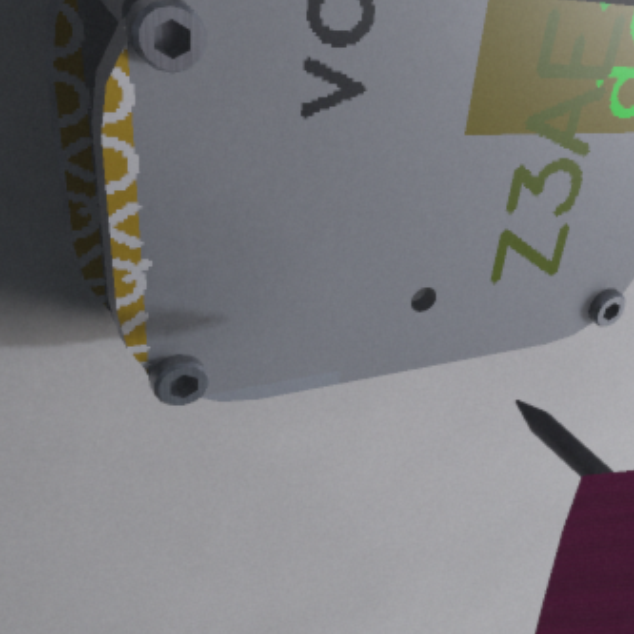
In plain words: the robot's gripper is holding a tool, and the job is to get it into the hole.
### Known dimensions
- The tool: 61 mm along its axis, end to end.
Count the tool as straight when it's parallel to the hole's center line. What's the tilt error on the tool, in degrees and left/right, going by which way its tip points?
5° left

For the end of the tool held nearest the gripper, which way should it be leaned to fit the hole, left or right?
left

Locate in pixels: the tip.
(516, 400)

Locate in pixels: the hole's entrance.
(423, 299)

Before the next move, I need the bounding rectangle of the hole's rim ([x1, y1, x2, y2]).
[410, 287, 436, 311]

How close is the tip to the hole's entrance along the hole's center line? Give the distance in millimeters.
21.1 mm

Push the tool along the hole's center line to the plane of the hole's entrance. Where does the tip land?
(424, 298)

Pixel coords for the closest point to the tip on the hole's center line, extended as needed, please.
(515, 402)

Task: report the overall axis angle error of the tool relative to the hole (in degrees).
5°
